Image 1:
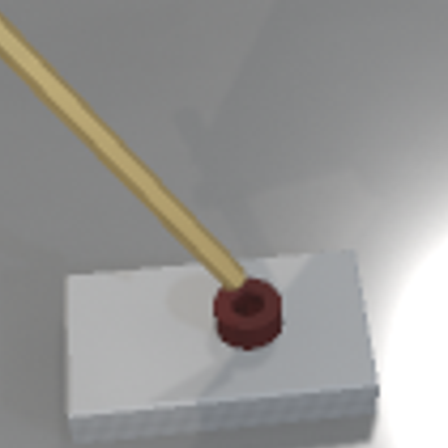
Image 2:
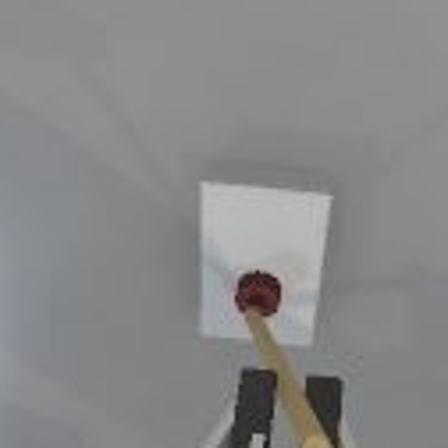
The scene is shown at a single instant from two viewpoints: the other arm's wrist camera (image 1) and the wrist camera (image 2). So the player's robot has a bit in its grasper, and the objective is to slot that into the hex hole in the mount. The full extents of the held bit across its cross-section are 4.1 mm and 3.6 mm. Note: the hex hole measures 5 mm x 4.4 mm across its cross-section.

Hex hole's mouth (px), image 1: x=247, y=303
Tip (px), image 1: x=237, y=281
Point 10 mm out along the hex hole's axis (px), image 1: x=243, y=258
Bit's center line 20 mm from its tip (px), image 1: x=151, y=192
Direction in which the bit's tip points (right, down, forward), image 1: [0.53, 0.56, 0.63]
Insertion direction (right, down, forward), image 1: [-0.02, 0.58, 0.81]
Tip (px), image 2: x=252, y=315
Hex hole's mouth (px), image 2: x=257, y=302
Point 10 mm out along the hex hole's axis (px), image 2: x=252, y=332
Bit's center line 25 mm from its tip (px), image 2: x=264, y=341
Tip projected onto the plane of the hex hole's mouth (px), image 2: x=255, y=298
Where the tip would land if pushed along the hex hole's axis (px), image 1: x=239, y=306
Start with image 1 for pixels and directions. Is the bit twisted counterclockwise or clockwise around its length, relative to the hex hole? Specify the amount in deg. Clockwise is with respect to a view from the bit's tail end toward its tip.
Unclear from this view: somewhere between 21.0° clockwise and 25.0° counterclockwise. A closer look or another angle would help.
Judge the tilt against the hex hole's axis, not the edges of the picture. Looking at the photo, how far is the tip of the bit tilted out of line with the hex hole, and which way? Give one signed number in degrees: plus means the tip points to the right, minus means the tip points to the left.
32.3°
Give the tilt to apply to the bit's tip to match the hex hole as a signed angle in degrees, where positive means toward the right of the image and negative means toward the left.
-32.3°
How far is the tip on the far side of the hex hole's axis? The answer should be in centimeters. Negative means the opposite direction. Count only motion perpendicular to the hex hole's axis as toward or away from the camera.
-0.06
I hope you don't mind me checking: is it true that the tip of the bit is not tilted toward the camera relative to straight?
No
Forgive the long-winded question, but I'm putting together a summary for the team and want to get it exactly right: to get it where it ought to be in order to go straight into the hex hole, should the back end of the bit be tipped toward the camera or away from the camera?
Toward
